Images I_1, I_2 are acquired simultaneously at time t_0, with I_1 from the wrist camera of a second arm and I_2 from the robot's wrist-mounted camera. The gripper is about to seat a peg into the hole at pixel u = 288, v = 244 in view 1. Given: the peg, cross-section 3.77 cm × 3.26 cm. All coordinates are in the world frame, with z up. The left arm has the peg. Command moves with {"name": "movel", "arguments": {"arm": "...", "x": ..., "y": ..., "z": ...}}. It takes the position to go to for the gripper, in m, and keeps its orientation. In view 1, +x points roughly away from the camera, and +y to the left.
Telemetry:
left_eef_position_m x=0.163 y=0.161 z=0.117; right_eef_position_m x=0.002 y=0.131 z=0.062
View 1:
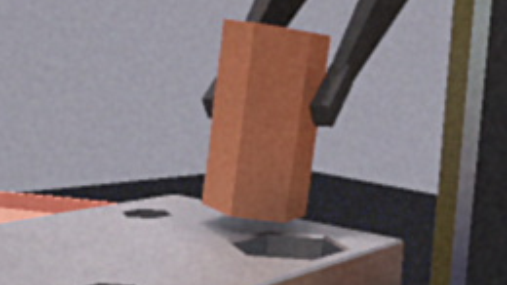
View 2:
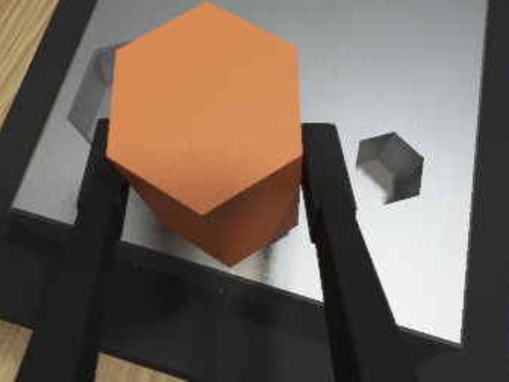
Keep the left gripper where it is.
{"name": "movel", "arguments": {"arm": "left", "x": 0.163, "y": 0.161, "z": 0.117}}
